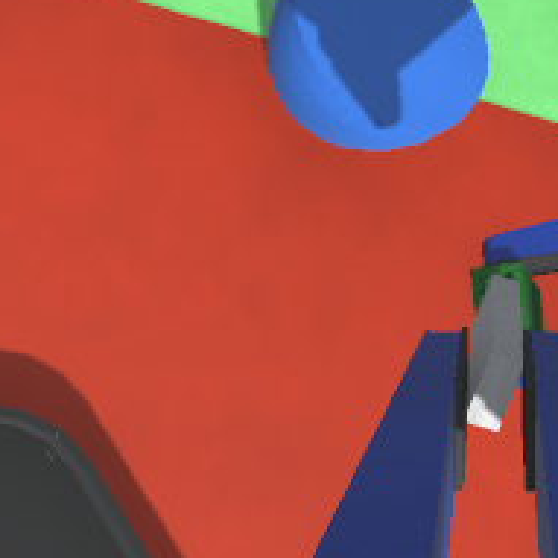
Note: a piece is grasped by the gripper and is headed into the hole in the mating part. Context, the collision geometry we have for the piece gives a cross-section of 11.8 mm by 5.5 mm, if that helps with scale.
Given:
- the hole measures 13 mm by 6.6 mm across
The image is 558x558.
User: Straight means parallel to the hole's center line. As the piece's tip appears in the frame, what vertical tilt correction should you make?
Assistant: Tip tilted down
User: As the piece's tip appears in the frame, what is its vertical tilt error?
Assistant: Tip tilted up
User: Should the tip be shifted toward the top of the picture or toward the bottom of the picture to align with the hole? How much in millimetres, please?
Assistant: 0.3 mm up
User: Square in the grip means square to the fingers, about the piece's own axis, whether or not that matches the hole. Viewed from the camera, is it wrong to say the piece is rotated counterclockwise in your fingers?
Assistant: Yes
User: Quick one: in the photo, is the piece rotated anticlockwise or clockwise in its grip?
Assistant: It's rotated clockwise in its grip.
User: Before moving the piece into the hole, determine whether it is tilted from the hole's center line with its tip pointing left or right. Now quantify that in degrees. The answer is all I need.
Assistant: 8° left
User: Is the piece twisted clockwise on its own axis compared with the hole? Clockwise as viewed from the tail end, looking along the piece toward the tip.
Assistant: Yes
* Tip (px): (495, 304)
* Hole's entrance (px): (499, 305)
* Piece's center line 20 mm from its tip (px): (495, 343)
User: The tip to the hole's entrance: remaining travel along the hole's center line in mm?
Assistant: Unclear when looking along the axis: probably 0 to 18 mm. A look from the side would settle it.
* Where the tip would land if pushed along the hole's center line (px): (498, 307)
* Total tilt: 29°
